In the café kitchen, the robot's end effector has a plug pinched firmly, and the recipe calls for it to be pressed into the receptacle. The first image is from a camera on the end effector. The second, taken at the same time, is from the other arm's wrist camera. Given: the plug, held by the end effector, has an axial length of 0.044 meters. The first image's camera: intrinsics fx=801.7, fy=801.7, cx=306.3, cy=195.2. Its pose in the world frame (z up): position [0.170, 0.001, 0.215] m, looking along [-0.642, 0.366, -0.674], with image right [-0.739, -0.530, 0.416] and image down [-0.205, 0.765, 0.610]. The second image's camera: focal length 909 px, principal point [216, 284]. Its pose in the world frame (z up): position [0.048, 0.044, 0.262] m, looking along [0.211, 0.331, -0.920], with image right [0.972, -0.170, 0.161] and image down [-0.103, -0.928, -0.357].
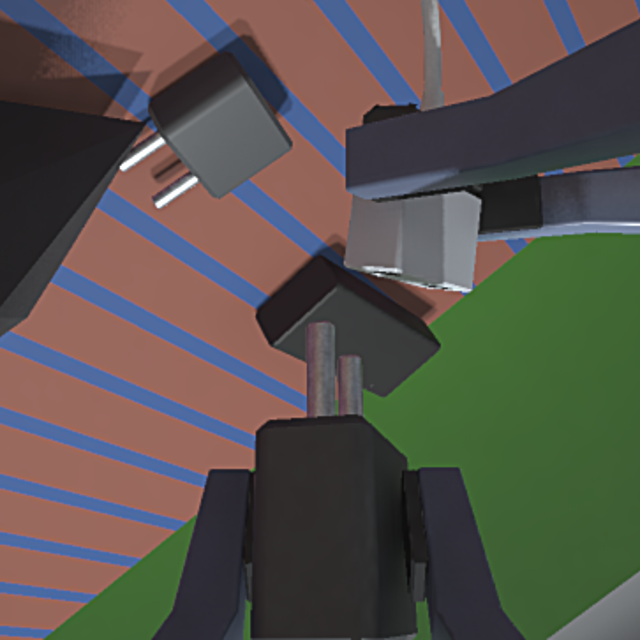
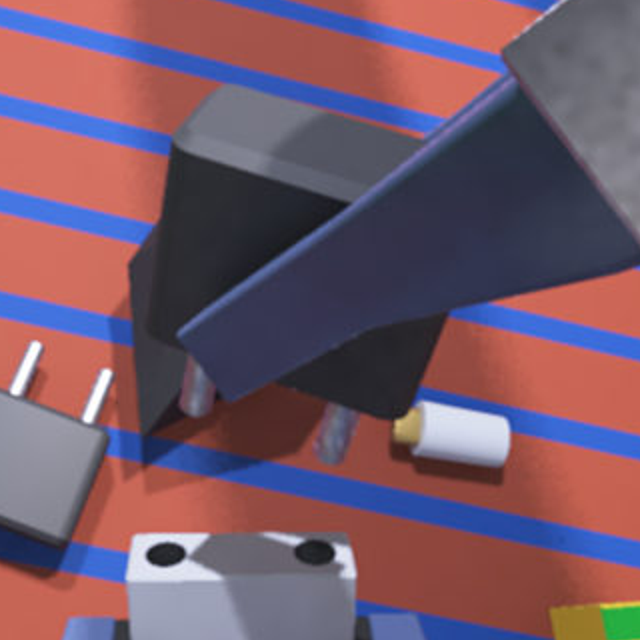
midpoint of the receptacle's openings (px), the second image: [240, 553]
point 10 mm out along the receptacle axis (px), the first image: [404, 342]

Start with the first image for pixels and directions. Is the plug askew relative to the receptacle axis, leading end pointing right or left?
left

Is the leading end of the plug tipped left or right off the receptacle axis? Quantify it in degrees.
left, 9°
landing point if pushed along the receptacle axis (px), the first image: [344, 272]

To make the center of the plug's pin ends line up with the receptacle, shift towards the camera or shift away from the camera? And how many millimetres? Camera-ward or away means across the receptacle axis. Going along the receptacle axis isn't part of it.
towards, 3 mm
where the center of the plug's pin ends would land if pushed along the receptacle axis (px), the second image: [261, 504]
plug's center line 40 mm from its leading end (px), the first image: [341, 617]

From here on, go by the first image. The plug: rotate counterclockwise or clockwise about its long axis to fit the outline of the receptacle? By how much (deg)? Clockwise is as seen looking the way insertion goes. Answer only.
counterclockwise, 17°

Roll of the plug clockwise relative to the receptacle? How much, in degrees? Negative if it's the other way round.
17
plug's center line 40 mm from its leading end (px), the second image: [330, 175]
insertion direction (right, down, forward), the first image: [0.14, -0.98, 0.15]
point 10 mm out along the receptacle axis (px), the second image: [239, 485]
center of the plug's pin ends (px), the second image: [260, 431]
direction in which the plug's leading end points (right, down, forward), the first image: [0.00, -0.89, 0.46]
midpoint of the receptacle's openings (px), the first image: [411, 280]

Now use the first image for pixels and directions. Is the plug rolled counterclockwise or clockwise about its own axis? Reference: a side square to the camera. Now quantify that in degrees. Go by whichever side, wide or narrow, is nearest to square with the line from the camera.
counterclockwise, 14°

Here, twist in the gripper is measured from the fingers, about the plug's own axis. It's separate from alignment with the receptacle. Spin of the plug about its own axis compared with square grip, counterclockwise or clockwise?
counterclockwise
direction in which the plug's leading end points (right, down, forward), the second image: [-0.16, 0.79, 0.59]
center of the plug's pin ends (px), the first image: [335, 341]

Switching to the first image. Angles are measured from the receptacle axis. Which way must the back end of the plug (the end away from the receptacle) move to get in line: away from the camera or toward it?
Away from the camera

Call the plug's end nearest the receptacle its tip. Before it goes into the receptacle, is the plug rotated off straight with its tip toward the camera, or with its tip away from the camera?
It's rotated with its tip away from the camera.
